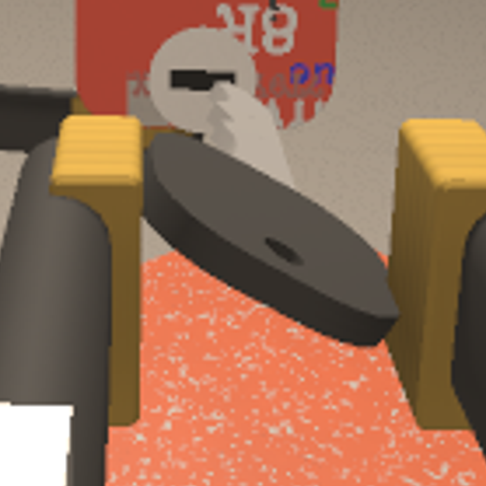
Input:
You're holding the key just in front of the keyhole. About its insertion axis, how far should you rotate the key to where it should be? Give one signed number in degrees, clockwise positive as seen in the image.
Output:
-29°

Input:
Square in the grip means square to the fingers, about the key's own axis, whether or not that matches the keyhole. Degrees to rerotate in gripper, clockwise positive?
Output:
-29°

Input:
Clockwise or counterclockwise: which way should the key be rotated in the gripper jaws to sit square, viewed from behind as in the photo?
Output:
Counterclockwise

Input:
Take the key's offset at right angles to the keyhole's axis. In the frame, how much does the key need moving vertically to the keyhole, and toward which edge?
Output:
1.6 mm, toward the bottom edge

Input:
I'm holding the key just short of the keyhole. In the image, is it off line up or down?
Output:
up

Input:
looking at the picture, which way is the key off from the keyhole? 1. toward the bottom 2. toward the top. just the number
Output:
2

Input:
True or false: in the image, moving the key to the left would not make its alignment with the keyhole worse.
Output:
True

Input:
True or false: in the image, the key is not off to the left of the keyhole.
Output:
True

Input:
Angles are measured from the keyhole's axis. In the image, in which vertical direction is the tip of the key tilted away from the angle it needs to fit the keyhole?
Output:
Up
